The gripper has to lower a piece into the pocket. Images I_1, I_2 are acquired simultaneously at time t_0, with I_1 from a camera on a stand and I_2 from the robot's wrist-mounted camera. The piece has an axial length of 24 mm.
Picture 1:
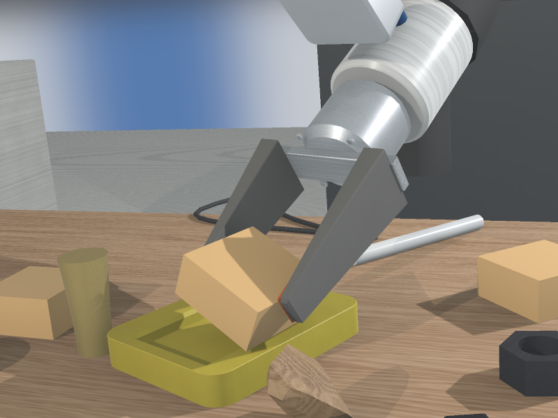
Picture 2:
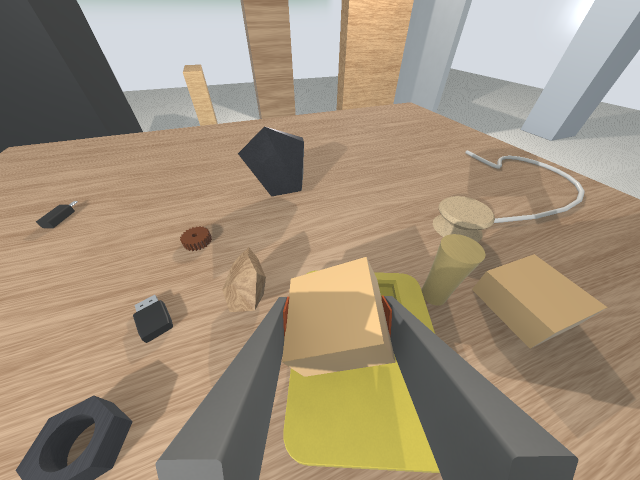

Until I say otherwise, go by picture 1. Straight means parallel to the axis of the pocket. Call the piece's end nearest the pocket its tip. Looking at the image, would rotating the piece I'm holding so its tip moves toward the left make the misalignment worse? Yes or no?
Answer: Yes
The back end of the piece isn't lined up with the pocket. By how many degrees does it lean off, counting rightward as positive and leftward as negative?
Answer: +16°
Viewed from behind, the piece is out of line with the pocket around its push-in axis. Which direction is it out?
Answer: Counterclockwise
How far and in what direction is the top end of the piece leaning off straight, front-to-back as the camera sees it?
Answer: 19° toward the camera
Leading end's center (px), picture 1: [244, 303]
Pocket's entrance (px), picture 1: [210, 329]
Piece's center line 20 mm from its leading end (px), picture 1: [253, 272]
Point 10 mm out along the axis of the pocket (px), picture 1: [208, 311]
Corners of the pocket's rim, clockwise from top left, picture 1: [134, 335], [213, 301], [286, 322], [206, 362]
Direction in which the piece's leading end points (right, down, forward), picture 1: [-0.24, 0.83, 0.51]
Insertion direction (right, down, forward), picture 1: [0.08, 0.96, 0.26]
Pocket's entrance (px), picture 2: [360, 314]
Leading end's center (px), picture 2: [343, 324]
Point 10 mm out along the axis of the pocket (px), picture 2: [362, 306]
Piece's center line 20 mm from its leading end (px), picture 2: [331, 308]
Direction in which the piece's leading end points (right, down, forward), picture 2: [0.41, 0.66, 0.63]
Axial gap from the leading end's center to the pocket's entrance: 12.1 mm
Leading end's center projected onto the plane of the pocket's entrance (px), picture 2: [342, 333]
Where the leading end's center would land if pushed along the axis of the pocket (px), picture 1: [246, 325]
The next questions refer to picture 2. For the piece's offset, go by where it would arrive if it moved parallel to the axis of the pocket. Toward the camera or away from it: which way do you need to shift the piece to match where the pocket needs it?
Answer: Away
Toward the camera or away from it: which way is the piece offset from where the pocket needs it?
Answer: Toward
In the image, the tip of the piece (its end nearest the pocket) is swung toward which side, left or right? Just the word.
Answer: right
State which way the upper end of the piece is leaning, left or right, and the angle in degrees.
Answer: Left, 24 degrees
